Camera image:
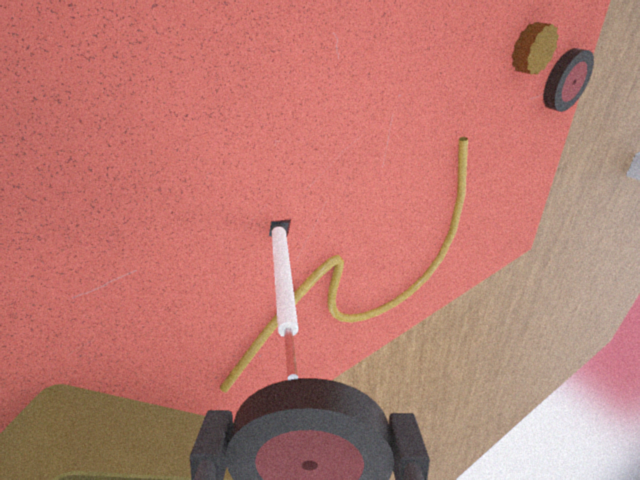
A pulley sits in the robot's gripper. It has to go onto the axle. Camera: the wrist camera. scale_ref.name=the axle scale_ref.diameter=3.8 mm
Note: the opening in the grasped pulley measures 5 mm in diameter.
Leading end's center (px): (311, 431)
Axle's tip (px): (292, 378)
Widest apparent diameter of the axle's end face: 10 px
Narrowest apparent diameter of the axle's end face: 7 px
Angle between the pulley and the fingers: 12.3°
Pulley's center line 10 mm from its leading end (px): (309, 461)
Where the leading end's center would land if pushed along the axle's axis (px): (304, 376)
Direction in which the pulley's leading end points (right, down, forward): [0.02, -0.47, 0.88]
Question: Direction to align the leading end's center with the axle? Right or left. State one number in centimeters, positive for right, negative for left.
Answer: -0.42
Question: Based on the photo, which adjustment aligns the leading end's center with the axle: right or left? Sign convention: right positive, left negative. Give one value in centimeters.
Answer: -0.42
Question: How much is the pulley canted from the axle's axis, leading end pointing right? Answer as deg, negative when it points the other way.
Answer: 9.0
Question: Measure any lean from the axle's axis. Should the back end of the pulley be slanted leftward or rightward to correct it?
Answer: It should be slanted rightward.
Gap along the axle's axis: 2.22 cm
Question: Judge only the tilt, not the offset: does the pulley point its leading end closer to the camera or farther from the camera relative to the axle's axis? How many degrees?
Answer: Farther, 2.0°
